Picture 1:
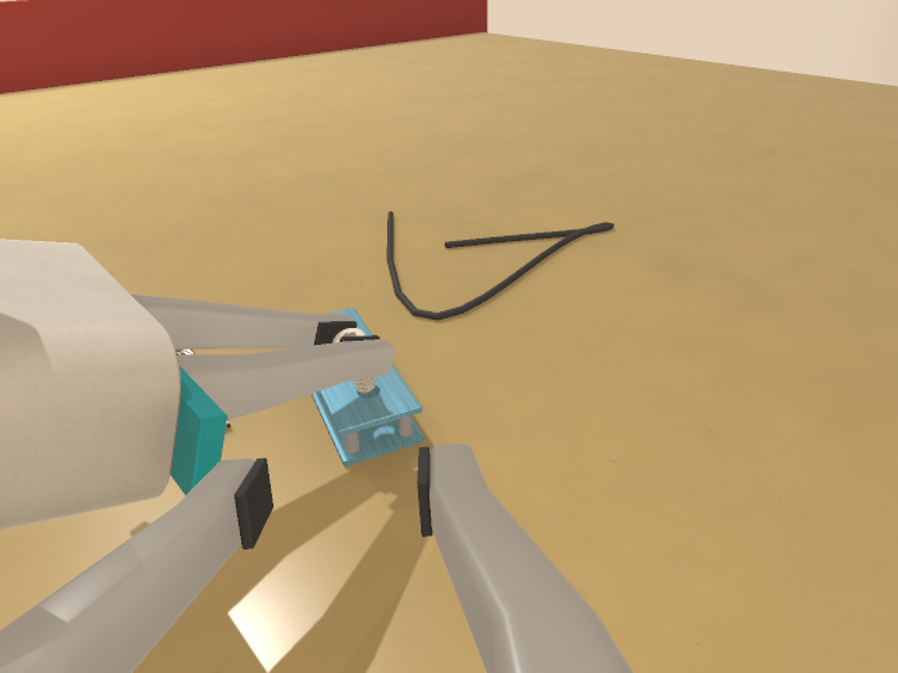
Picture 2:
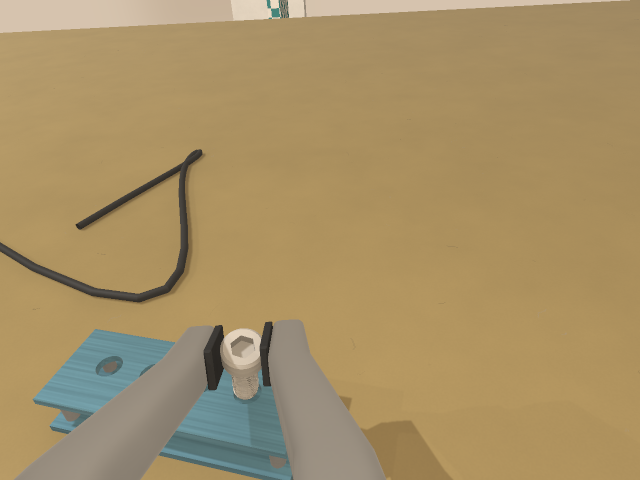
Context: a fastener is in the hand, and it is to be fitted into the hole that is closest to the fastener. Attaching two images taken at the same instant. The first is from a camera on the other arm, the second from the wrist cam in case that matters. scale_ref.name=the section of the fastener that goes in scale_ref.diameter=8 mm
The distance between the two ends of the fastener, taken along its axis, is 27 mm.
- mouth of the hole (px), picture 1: [368, 391]
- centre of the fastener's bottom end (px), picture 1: [365, 385]
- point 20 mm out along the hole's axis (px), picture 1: [363, 348]
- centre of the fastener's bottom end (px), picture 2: [245, 388]
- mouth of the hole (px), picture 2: [247, 392]
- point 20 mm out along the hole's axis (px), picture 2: [238, 349]
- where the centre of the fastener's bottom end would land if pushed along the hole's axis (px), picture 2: [247, 394]
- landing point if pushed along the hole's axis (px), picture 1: [366, 392]
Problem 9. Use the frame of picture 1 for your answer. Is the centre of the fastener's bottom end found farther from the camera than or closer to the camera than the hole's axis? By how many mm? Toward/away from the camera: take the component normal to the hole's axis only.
closer, 0.5 mm
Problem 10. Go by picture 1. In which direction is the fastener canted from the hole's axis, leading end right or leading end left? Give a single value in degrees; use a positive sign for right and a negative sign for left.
9
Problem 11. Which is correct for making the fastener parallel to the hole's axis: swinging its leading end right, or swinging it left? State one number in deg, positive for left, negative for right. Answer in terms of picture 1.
9
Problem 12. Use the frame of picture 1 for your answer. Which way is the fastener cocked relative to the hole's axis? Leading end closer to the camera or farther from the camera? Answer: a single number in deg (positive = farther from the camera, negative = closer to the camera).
14
